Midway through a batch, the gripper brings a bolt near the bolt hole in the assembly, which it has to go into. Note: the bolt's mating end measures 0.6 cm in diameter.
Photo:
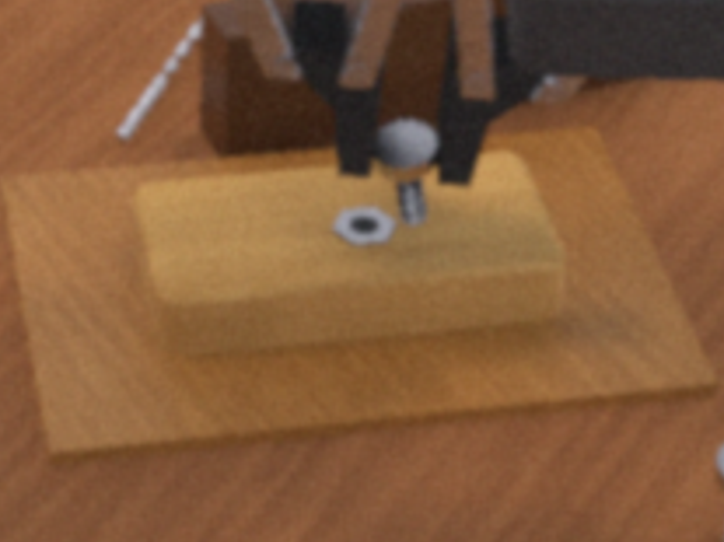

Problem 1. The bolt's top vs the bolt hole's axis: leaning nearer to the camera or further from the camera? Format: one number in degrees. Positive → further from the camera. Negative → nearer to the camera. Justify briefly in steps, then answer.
If it were straight, the bolt would be seen about 54° from end-on
It's seen about 44° from end-on
Its top leans 54 - 44 = 10° nearer to the camera, so its tip points further from the camera
=> -10

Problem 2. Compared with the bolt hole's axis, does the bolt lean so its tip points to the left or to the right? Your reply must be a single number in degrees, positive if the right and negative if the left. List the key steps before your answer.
Tip at [414, 216]
20 mm back along its center line: [403, 149]
If it were straight, that would be at [419, 139]
The difference has a component of 14.7 px to the left
At about 4.8 px/mm, that's 14.7 / 4.8 = 3.1 mm
Its top leans asin(3.1 / 20) = 9° that way, so its tip points to the right
=> +9

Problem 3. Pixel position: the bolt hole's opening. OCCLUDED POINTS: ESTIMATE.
[364, 225]

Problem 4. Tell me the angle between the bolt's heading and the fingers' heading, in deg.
19°

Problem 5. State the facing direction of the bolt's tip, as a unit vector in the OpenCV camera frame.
[0.11, 0.71, 0.69]

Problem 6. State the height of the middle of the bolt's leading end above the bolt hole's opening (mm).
2.7 mm

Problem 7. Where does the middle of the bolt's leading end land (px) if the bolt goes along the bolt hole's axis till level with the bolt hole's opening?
[413, 226]

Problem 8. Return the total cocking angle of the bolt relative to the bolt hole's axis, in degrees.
13°
